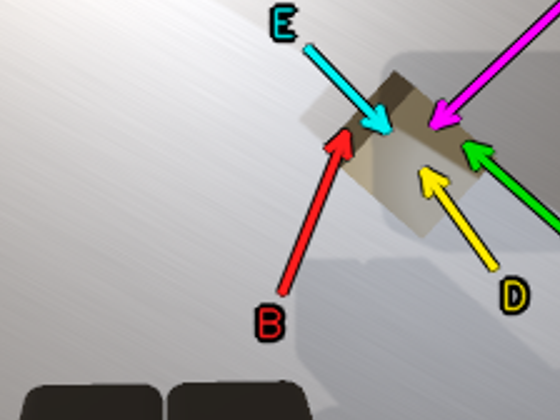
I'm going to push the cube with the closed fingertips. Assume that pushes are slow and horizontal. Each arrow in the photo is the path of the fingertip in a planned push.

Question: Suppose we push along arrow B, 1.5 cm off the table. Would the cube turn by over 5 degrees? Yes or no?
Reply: Yes
